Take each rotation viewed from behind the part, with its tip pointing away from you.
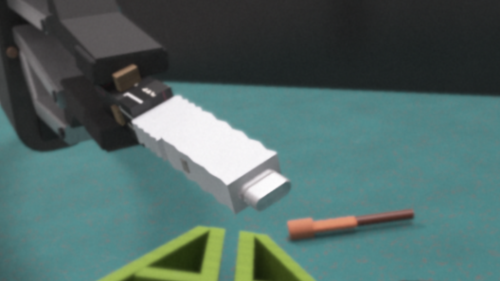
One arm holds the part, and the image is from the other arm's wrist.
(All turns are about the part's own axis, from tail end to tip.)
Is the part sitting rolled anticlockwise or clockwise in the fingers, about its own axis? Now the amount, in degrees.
clockwise, 15 deg
